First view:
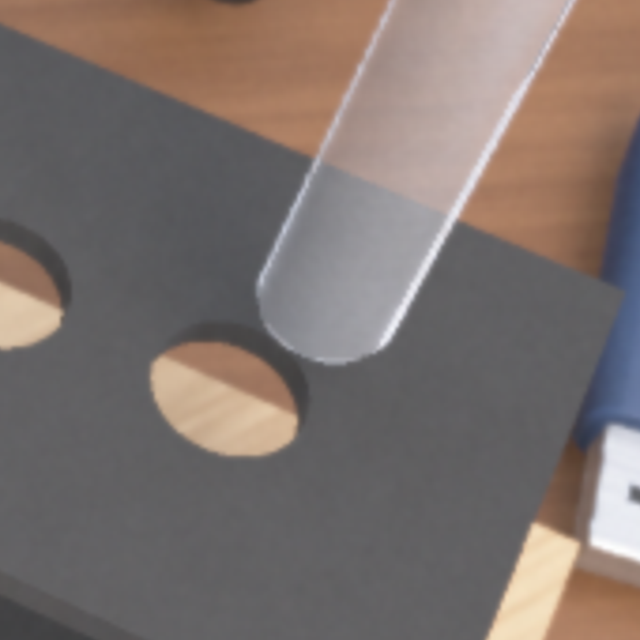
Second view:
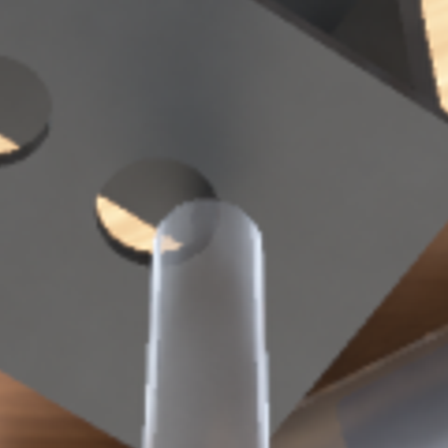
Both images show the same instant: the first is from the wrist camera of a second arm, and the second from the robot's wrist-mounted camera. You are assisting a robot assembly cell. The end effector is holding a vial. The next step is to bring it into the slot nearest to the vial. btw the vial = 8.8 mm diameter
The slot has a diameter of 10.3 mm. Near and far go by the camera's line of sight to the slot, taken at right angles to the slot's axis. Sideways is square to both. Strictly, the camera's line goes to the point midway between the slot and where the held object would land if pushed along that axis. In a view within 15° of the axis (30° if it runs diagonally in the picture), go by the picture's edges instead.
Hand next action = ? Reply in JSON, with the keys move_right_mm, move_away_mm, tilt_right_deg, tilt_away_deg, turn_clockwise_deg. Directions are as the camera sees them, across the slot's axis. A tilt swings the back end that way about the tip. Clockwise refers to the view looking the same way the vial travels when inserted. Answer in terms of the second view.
{"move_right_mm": -4.0, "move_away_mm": 1.0, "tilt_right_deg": 1, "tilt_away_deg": 4, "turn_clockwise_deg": 0}
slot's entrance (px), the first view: (230, 387)
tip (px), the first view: (322, 312)
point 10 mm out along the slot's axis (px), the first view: (278, 308)
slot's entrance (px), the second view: (157, 213)
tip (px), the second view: (207, 244)
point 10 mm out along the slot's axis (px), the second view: (157, 271)
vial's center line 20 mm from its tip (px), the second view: (207, 357)
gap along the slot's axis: 7.3 mm
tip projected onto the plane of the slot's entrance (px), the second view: (206, 201)
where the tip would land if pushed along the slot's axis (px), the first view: (286, 370)
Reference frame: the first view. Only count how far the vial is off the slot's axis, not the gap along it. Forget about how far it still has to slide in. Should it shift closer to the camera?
Yes
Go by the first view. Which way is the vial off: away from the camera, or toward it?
away
